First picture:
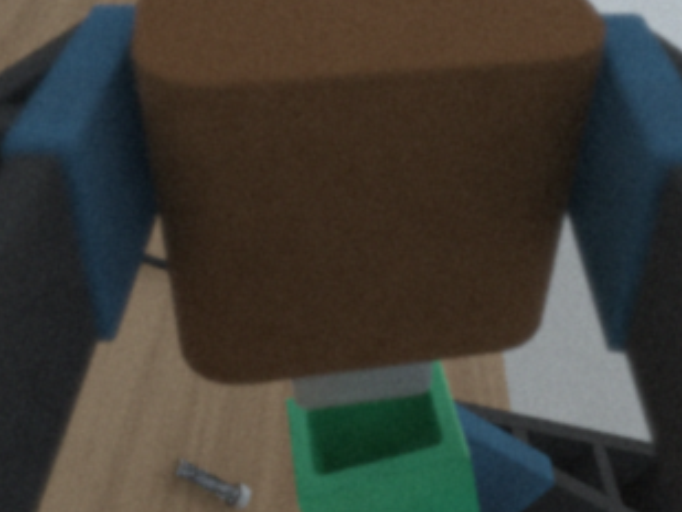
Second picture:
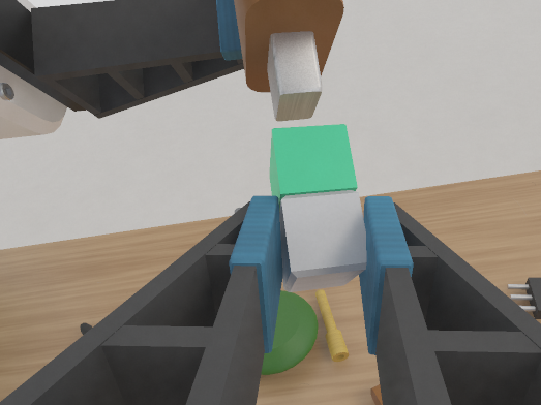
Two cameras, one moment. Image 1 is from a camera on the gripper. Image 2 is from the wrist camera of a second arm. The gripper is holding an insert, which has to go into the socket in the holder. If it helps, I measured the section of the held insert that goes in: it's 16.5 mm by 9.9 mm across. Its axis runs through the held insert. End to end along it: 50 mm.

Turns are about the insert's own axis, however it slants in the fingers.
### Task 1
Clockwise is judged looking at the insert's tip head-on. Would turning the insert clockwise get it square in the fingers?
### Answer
No
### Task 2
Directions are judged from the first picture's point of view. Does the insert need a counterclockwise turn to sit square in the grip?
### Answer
No
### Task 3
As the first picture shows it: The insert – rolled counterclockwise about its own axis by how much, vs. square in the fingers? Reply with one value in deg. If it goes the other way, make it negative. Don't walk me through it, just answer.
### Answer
11
